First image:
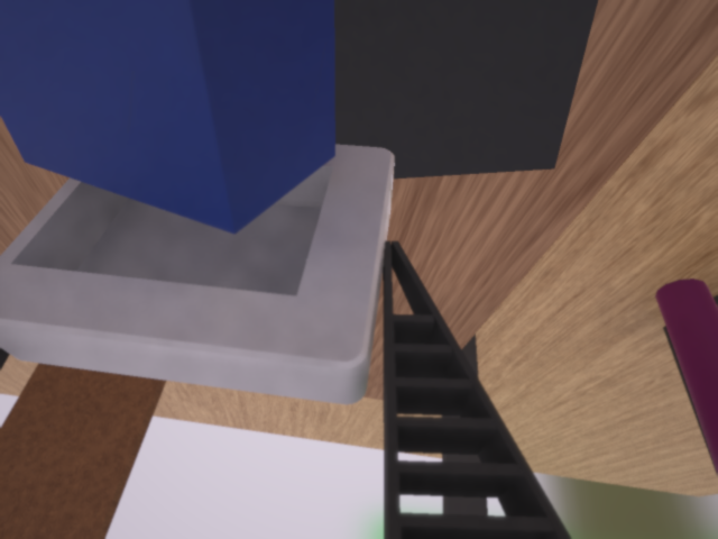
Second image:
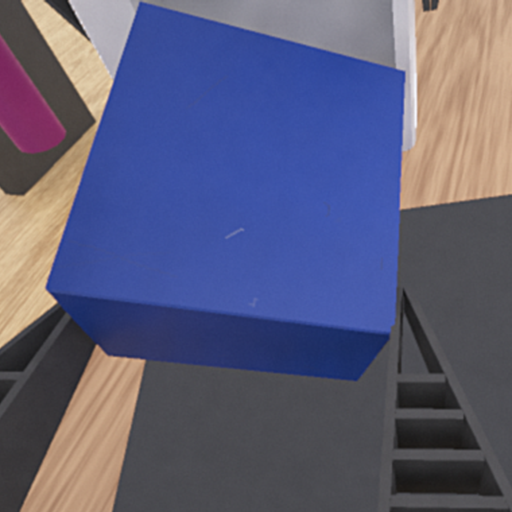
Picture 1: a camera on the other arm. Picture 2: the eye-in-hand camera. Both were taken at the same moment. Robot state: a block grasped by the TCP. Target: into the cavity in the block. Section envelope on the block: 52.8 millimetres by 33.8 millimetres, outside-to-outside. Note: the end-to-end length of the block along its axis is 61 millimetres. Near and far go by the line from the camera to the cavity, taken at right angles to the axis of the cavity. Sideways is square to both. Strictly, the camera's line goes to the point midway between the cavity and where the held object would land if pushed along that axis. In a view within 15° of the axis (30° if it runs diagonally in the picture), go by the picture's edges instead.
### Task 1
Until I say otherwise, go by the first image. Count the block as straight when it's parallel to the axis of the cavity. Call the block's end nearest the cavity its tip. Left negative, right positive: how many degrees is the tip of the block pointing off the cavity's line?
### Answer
-7°
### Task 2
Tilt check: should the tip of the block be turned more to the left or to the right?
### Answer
right
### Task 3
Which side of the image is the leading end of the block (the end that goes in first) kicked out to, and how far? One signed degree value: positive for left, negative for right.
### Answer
7°
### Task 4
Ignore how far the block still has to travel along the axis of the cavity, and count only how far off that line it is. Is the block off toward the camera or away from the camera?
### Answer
away from the camera
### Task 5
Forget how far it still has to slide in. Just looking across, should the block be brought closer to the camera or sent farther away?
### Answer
closer
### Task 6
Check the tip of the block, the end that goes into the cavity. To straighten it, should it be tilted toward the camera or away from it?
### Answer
Away from it
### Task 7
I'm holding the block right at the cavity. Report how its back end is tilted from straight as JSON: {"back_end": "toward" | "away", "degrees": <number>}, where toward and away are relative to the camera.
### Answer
{"back_end": "away", "degrees": 9}
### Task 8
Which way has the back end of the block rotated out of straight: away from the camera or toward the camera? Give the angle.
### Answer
Away from the camera, 9°
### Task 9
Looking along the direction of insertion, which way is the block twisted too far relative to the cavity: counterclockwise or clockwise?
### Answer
clockwise
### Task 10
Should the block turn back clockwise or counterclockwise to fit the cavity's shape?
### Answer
counterclockwise
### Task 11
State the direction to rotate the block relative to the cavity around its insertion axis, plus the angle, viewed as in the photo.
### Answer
counterclockwise, 18°
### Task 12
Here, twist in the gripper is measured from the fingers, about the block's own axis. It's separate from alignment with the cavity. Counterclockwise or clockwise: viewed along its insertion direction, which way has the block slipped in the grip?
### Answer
It has slipped clockwise in the grip.
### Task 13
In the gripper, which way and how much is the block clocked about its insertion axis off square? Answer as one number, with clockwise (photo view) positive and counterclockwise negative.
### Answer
18°
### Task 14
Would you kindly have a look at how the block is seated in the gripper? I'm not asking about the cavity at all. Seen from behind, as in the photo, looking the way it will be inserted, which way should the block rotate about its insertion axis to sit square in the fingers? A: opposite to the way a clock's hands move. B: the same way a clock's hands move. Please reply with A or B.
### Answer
A
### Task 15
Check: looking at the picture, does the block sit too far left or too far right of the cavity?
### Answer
Too far right
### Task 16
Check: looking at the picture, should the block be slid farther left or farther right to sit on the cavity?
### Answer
Farther left
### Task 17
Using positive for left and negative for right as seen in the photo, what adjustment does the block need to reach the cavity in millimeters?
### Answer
+3.6 mm
